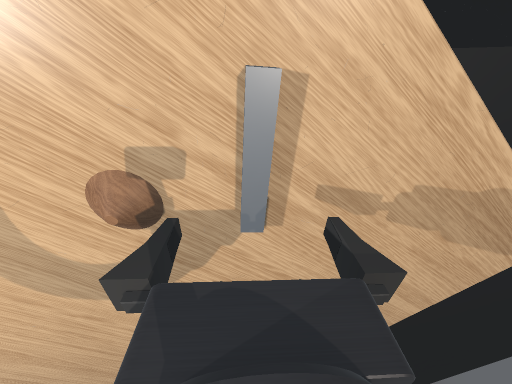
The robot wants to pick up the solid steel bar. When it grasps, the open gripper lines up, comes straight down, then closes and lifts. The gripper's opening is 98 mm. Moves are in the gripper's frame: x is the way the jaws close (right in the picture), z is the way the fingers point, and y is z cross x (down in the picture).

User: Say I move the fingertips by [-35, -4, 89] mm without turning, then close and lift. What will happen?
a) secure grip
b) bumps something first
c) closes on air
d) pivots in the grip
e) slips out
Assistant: b
